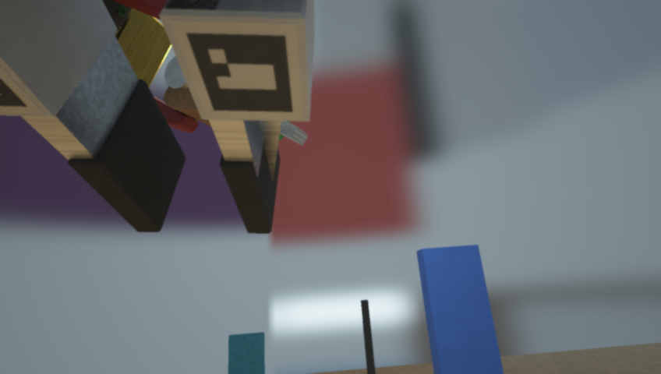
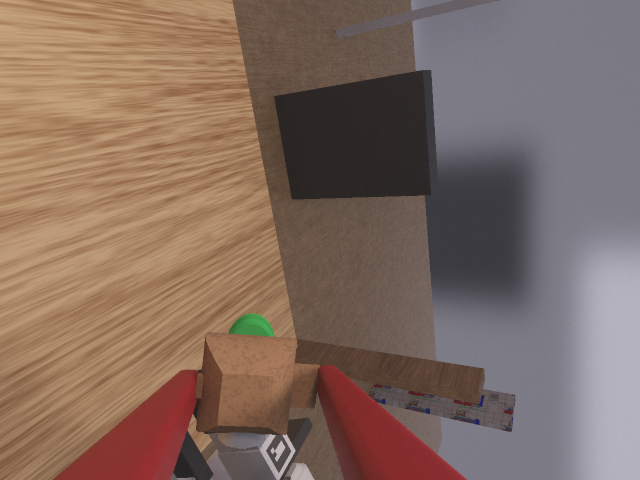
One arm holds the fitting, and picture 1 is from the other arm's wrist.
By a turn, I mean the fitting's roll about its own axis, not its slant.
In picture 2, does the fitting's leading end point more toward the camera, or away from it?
away

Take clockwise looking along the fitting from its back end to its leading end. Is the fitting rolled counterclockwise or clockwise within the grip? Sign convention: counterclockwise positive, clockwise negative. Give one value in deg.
-5

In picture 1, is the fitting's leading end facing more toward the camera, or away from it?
toward
